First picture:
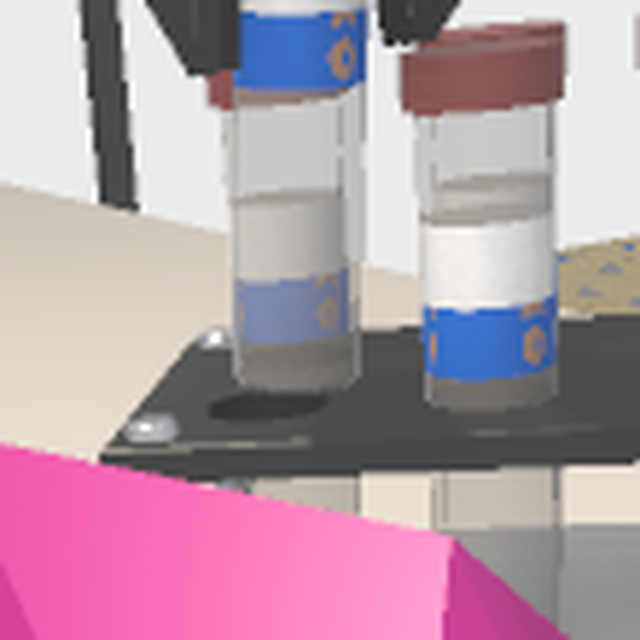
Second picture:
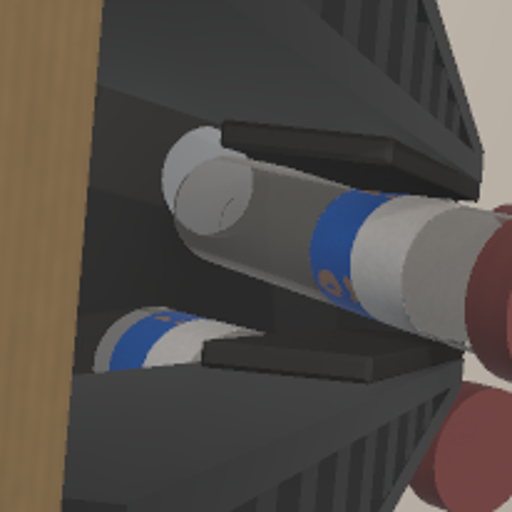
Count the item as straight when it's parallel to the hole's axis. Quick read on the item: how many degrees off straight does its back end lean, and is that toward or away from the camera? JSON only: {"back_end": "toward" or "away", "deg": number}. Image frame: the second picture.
{"back_end": "toward", "deg": 3}

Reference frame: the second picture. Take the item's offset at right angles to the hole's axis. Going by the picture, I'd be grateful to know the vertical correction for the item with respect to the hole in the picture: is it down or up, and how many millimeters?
Up, 3.8 mm

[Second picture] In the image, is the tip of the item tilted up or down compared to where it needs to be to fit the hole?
up

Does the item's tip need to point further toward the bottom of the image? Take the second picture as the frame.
Yes

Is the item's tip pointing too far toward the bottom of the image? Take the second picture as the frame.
No
